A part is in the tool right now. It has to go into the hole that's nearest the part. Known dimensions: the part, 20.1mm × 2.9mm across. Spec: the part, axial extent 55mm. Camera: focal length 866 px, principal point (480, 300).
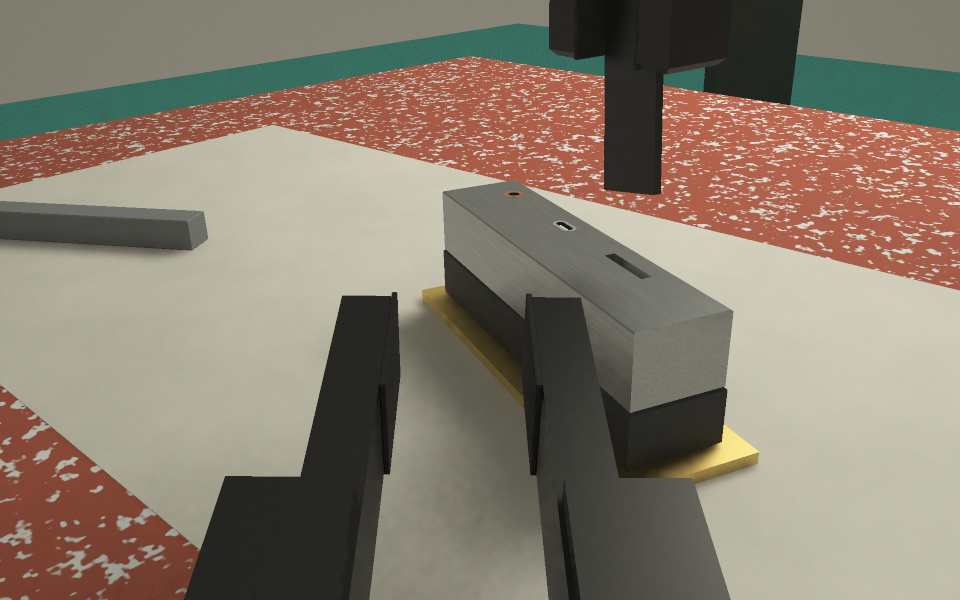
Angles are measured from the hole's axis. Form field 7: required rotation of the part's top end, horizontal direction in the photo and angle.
Right, 2.1°

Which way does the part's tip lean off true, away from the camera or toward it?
Toward
